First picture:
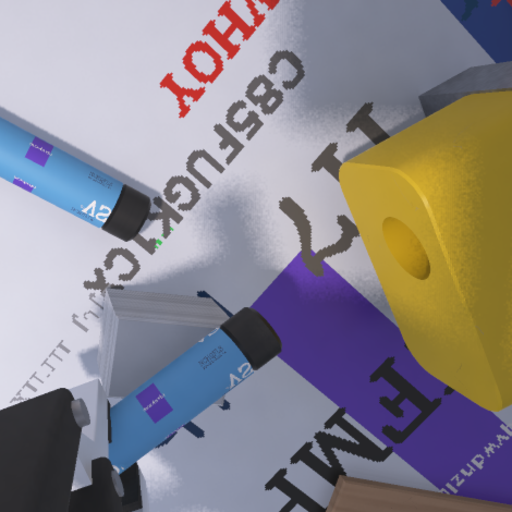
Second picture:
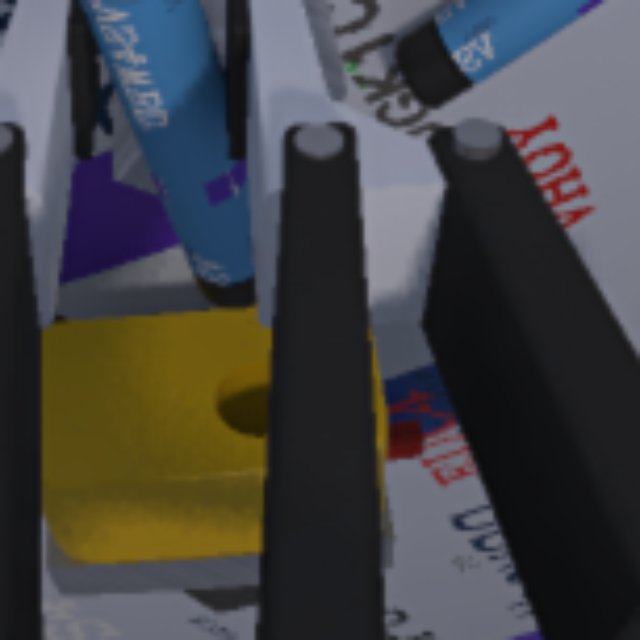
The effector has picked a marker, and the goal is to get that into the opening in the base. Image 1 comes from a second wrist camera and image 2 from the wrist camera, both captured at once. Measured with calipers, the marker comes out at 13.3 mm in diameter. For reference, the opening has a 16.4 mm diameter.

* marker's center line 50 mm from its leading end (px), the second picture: (165, 67)
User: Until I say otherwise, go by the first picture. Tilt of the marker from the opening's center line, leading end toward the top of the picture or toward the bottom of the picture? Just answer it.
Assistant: up
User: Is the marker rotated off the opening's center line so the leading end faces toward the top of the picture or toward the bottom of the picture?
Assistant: up
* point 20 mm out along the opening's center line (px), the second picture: (254, 335)
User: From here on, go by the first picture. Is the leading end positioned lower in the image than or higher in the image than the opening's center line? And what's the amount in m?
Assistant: lower, 0.001 m
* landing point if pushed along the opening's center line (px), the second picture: (256, 397)
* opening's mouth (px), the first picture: (405, 248)
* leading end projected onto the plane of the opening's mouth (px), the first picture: (406, 251)
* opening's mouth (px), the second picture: (261, 397)
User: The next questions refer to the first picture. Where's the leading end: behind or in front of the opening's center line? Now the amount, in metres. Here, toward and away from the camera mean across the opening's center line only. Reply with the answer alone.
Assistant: 0.000 m
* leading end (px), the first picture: (265, 327)
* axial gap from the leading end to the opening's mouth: 0.036 m
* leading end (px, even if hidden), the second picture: (241, 275)
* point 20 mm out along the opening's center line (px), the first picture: (326, 290)
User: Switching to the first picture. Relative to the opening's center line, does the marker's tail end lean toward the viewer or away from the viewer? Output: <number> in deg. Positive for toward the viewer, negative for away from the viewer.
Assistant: 2
